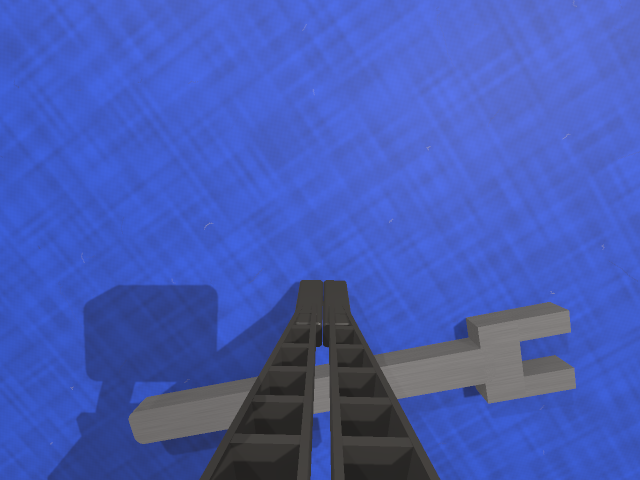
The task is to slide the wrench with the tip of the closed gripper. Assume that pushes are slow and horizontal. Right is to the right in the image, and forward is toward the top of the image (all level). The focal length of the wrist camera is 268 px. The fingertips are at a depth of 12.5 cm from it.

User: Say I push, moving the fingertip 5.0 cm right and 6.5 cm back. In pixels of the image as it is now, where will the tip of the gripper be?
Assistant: (424, 417)

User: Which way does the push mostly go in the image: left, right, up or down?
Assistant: down

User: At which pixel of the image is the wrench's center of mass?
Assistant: (363, 380)

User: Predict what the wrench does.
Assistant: It slides, and turns clockwise by about 15° (seen from above).
